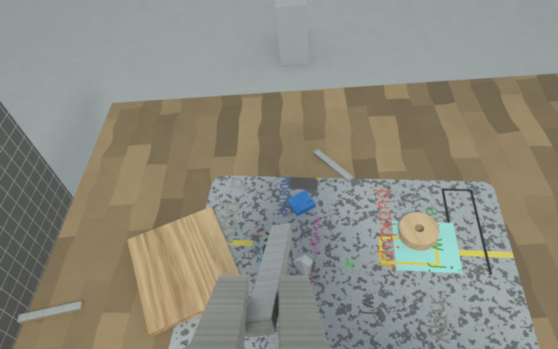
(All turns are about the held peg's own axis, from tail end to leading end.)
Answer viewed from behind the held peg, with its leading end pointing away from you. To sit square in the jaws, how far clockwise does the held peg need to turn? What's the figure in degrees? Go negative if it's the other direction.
13
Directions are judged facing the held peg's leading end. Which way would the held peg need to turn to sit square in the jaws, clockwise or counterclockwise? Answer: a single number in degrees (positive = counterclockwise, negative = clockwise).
13
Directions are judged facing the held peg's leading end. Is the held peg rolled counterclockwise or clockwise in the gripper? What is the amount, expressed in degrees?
13° clockwise
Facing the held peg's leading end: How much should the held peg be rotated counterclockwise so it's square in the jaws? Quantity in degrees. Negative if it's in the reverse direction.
13
